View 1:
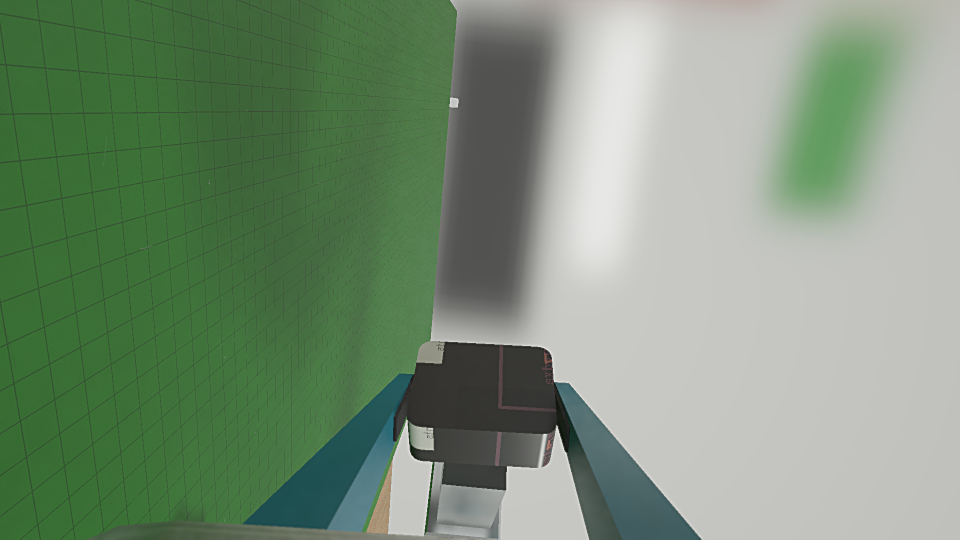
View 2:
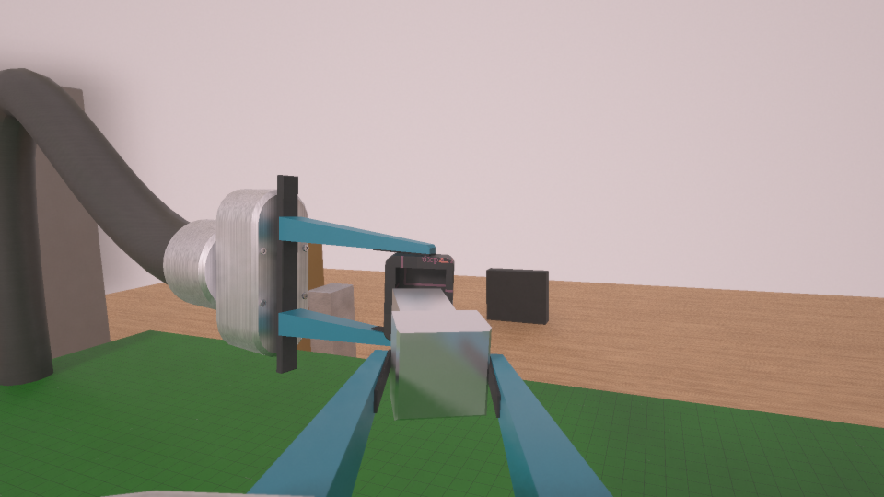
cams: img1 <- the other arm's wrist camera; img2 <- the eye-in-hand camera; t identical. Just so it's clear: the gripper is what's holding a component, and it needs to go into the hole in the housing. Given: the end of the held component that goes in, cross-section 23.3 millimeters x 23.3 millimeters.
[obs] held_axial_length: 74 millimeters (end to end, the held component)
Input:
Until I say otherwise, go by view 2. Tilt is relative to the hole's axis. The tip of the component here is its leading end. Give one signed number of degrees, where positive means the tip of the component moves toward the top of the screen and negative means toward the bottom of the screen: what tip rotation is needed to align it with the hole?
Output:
-5.0
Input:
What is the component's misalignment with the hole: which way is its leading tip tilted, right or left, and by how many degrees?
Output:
Left, 12.4 degrees
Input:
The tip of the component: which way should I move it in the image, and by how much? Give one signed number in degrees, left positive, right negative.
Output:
-12.4°
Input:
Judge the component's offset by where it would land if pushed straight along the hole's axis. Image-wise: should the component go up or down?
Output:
Up
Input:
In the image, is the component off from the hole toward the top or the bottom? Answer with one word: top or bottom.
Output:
bottom
